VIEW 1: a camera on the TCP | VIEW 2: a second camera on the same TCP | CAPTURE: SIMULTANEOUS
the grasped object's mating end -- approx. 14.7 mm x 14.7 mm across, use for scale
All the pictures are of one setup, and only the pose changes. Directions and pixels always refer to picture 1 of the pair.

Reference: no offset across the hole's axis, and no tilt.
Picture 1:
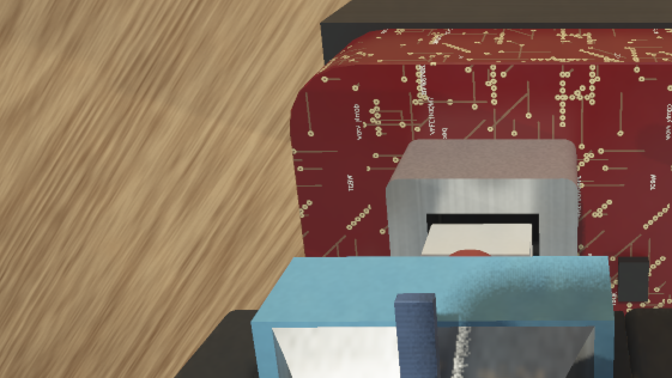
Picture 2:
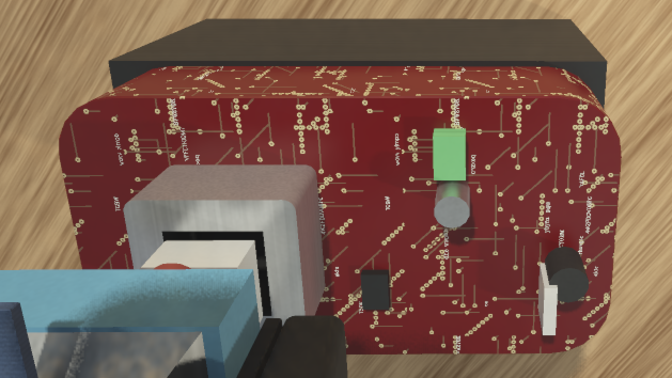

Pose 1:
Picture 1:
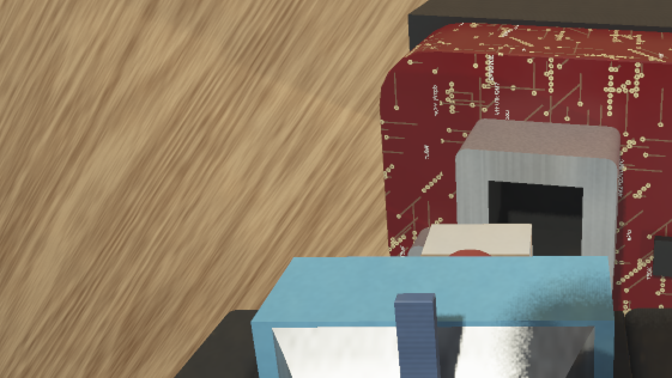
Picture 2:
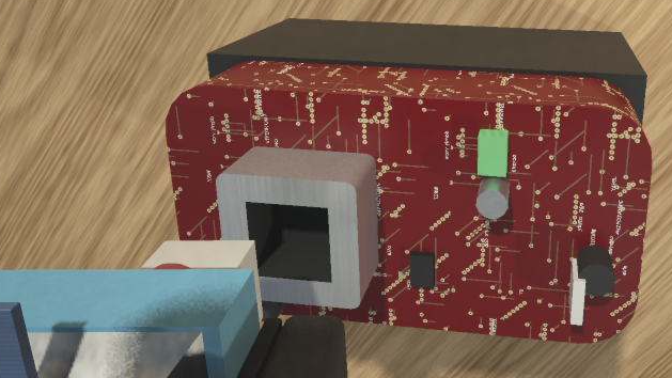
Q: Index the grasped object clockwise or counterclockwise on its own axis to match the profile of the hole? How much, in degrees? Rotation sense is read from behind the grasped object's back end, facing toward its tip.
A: Clockwise, 1°
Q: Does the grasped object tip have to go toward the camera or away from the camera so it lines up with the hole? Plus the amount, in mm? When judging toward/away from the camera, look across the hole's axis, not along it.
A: Away, 2.1 mm

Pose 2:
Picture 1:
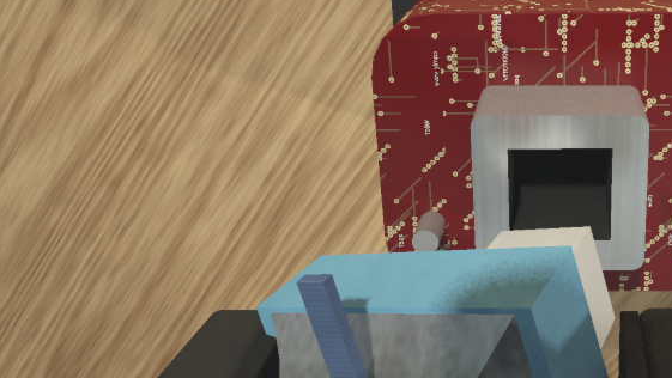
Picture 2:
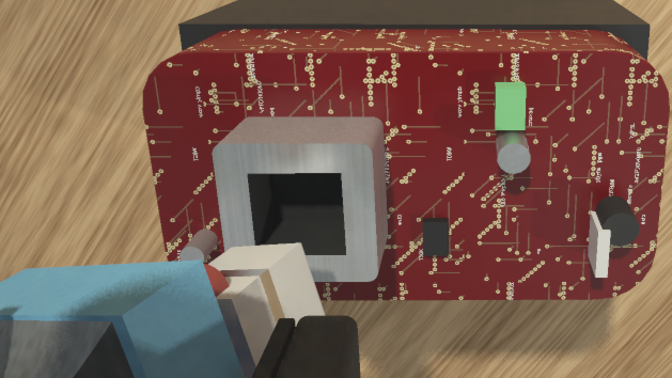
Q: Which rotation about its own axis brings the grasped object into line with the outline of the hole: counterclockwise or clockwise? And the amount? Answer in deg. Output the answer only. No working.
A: Clockwise, 16°
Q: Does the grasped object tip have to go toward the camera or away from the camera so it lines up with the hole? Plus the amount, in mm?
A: Toward, 6.3 mm

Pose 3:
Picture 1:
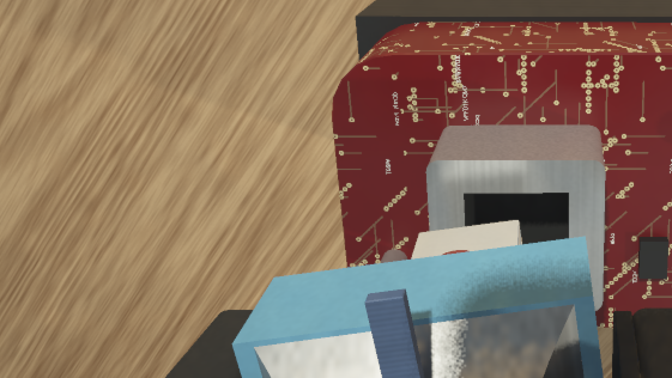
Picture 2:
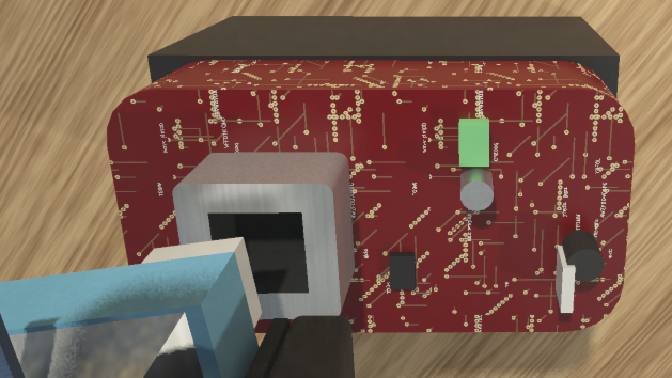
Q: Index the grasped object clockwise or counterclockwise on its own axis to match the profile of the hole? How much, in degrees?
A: Clockwise, 7°
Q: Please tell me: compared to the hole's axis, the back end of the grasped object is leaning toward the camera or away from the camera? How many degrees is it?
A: Toward, 1°
